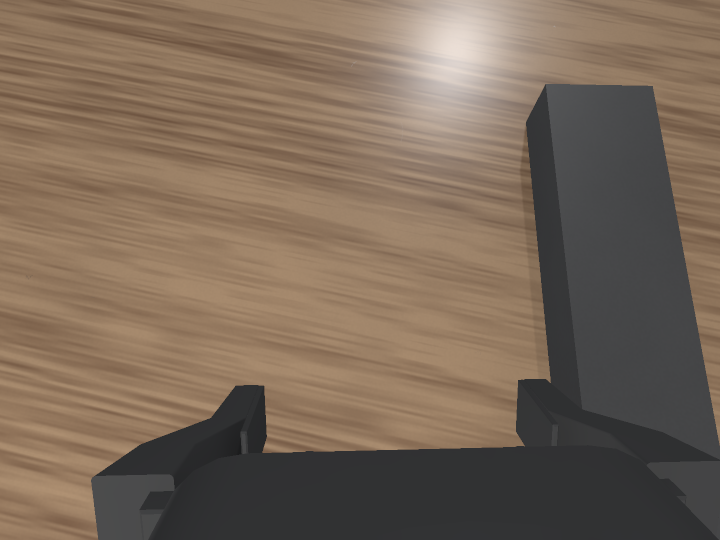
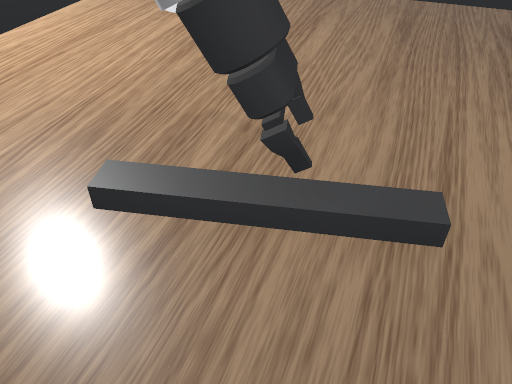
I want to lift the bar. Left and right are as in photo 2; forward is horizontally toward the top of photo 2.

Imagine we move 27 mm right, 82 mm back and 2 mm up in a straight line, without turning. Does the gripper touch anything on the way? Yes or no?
Yes
